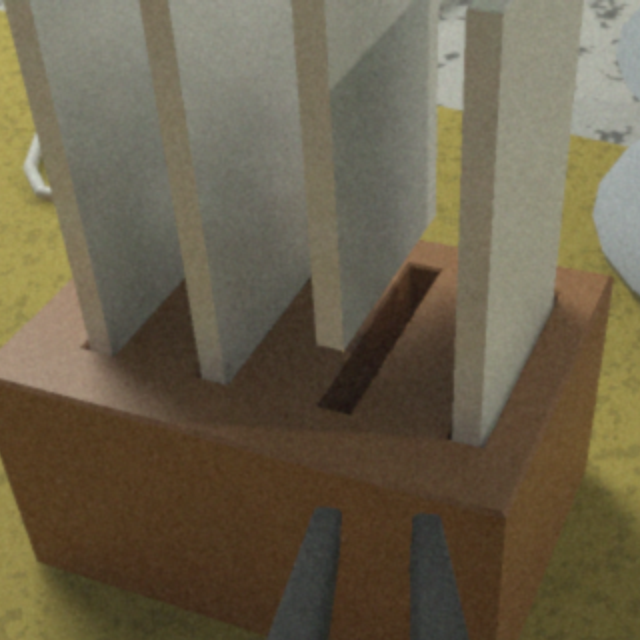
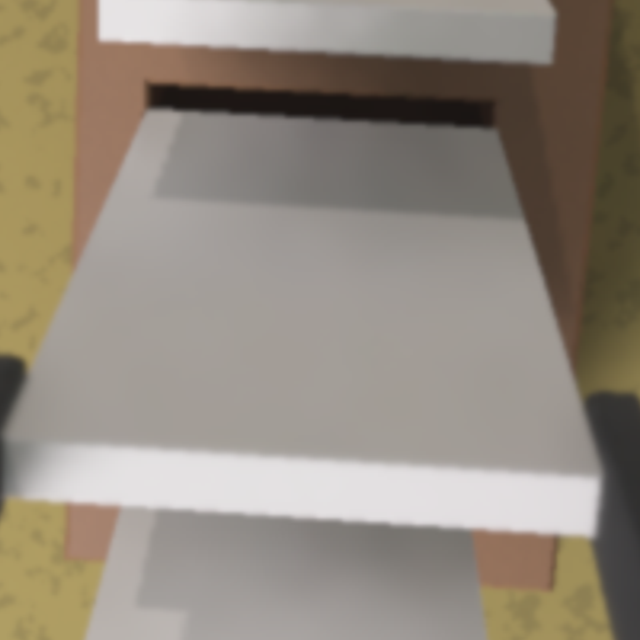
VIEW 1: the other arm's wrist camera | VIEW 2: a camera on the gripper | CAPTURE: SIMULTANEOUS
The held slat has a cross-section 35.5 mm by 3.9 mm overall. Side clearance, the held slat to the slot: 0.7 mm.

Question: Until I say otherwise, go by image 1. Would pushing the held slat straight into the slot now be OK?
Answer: Yes. It's lined up and straight, so slide it straight in.
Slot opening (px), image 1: (382, 332)
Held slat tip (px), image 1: (380, 276)
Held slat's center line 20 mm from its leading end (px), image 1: (377, 147)
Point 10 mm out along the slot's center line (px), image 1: (380, 276)
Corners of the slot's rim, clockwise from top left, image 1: (409, 263), (440, 269), (350, 412), (315, 404)
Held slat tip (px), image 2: (320, 138)
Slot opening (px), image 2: (320, 117)
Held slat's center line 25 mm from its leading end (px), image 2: (316, 198)
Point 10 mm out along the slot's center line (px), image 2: (318, 137)
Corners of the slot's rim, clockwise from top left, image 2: (148, 83), (495, 102), (491, 150), (146, 131)
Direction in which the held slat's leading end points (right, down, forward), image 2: [0.06, -0.30, 0.95]
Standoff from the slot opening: 10 mm
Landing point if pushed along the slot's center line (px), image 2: (321, 117)
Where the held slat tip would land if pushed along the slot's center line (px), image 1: (381, 333)
